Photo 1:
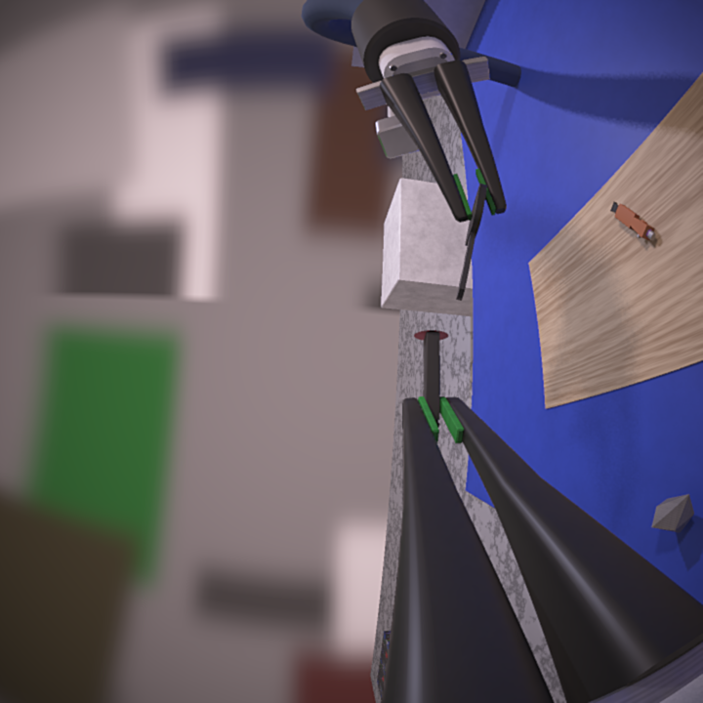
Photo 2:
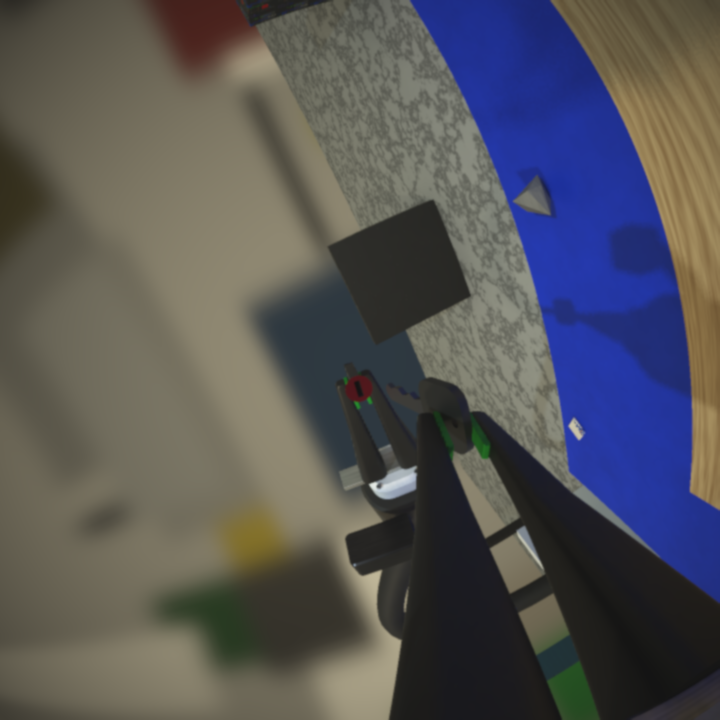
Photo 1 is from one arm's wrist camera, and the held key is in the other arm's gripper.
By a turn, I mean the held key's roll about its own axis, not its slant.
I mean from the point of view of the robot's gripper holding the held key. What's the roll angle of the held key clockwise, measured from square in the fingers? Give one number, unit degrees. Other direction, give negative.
-16
